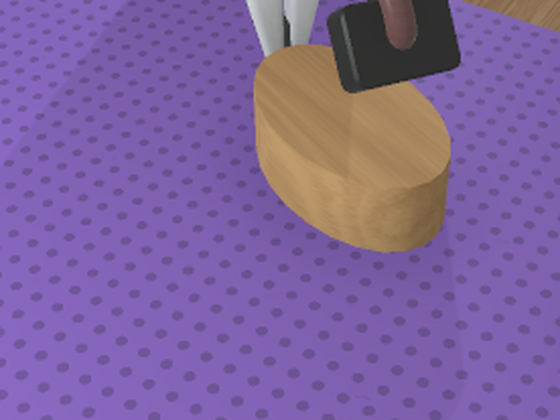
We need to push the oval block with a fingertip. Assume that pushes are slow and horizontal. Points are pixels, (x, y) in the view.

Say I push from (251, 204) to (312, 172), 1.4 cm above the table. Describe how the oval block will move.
It slides along with almost no turn.
